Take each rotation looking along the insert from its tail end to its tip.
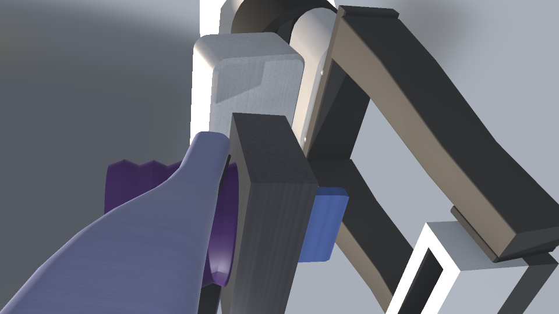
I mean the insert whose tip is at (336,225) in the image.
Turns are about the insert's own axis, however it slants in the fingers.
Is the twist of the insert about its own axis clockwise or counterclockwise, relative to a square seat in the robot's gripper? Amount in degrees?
0°
